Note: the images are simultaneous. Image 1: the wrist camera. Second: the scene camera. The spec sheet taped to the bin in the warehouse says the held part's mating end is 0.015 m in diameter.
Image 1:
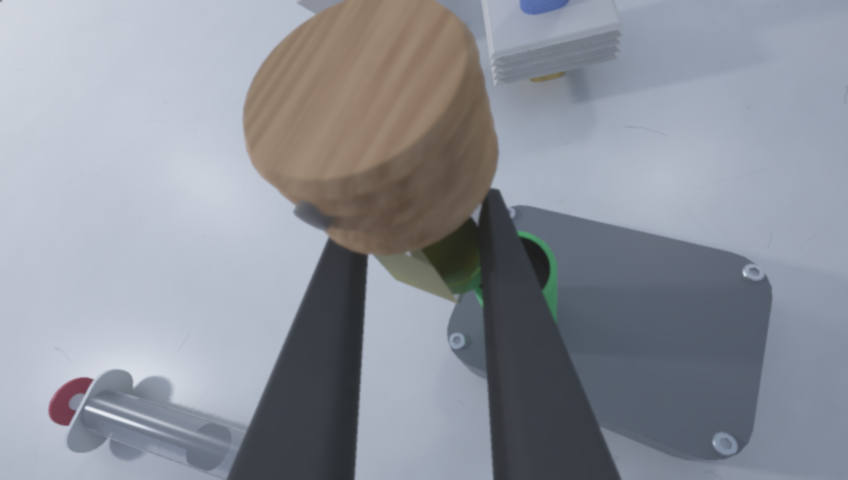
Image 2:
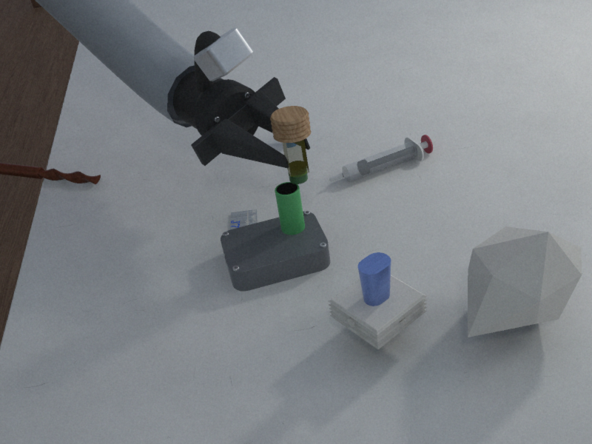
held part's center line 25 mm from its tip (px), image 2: (294, 152)
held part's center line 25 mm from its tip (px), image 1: (428, 213)
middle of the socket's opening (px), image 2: (286, 188)
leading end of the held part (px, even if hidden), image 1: (457, 264)
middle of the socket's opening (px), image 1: (511, 268)
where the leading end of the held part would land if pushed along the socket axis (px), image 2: (299, 182)
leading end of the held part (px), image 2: (298, 179)

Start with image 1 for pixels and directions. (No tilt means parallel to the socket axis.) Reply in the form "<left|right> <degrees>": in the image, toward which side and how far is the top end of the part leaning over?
left 2

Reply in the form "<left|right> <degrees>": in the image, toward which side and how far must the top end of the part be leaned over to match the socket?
right 2
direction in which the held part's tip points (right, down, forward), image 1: [0.28, 0.41, 0.87]

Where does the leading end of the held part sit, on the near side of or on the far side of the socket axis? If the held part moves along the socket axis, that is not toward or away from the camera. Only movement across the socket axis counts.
far side

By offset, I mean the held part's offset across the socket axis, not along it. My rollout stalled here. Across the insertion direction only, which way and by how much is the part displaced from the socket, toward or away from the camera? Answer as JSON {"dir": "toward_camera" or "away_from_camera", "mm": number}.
{"dir": "away_from_camera", "mm": 4.0}
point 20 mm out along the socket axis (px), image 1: (502, 227)
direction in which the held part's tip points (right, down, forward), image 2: [0.12, 0.82, 0.56]
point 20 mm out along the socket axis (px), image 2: (283, 167)
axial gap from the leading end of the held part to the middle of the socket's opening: 3.2 mm
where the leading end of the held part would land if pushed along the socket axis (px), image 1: (460, 269)

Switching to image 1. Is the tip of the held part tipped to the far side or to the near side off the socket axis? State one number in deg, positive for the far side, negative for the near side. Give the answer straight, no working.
2

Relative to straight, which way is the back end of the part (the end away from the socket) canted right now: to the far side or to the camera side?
Camera side

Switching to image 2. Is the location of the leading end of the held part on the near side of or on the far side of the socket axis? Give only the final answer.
far side

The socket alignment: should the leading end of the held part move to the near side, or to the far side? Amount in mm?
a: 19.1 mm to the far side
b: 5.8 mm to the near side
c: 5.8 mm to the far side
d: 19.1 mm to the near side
b

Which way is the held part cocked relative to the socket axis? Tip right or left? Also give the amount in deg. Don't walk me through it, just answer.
0°

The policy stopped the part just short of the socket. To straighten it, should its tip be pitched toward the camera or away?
Its tip should be pitched away from the camera.
